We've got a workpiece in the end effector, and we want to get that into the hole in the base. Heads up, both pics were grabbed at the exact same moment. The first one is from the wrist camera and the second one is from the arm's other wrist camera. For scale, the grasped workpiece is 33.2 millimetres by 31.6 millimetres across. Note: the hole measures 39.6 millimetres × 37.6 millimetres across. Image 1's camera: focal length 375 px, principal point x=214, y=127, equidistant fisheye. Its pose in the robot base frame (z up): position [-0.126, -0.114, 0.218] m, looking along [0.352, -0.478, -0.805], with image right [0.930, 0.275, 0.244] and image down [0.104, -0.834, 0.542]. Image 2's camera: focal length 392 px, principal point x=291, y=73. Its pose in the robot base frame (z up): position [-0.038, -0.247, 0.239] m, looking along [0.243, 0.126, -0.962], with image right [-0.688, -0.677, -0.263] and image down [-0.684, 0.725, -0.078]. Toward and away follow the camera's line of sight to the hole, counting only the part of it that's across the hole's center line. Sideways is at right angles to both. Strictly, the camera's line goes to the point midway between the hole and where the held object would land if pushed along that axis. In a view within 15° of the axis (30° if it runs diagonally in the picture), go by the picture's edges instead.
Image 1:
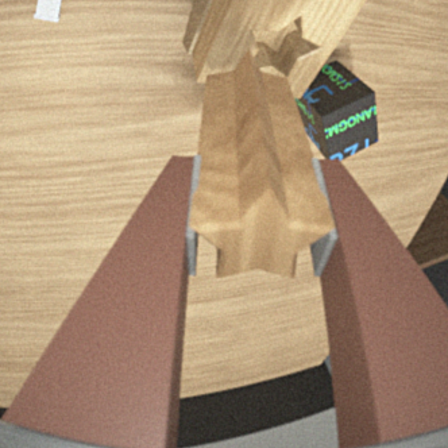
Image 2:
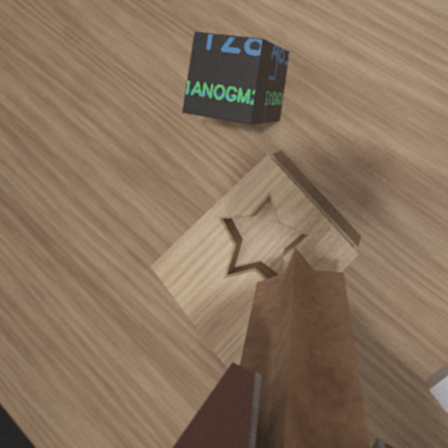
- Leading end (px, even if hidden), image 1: x=246, y=87
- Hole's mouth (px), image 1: x=282, y=50
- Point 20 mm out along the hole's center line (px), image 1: x=294, y=78
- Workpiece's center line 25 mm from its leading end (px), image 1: x=249, y=116
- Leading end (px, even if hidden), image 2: x=302, y=288
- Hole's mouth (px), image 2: x=260, y=241
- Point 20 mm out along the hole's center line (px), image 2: x=254, y=247
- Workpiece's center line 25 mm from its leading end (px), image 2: x=300, y=338
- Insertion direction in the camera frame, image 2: [0.05, 0.29, 0.95]
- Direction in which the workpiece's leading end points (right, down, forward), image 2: [0.04, -0.09, 1.00]
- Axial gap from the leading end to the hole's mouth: 26.0 mm
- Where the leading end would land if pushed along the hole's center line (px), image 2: x=303, y=275
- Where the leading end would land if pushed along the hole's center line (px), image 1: x=234, y=48
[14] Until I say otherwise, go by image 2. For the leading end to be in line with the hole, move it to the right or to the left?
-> Left
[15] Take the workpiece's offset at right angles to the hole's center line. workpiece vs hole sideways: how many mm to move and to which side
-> 19.6 mm, left
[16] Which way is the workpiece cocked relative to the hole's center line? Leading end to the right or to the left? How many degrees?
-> 0°
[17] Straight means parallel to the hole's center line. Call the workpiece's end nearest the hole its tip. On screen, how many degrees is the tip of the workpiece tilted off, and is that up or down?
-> 22°, up
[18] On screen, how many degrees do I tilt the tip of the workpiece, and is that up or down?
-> 22°, down
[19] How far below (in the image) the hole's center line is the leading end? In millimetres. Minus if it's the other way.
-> 13.9
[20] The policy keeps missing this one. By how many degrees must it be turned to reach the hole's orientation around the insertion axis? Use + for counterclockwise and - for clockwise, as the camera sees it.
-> -18°
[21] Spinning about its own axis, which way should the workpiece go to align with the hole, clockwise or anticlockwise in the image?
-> It should go clockwise.
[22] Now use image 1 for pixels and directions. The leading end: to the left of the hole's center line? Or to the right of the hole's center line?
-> Left
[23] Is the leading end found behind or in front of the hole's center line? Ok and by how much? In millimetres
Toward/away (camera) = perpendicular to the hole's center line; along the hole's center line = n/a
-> 11.7 mm in front
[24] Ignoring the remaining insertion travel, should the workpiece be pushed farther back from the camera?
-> Yes.
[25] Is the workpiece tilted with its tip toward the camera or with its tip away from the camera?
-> It's tilted 22° with its tip away from the camera.
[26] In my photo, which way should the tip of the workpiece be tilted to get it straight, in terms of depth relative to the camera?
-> Toward the camera
